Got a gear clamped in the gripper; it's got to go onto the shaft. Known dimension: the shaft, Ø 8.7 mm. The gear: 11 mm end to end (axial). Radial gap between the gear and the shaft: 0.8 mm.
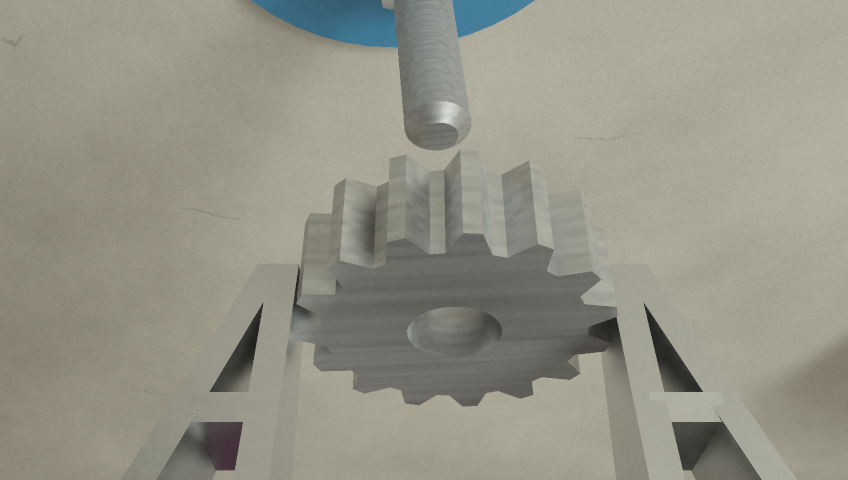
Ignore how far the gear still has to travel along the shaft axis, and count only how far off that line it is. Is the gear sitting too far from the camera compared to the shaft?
Yes

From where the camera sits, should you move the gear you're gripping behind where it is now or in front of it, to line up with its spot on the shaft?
In front

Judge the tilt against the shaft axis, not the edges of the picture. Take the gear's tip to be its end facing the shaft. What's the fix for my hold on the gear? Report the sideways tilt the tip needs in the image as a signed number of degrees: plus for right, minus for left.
-4°
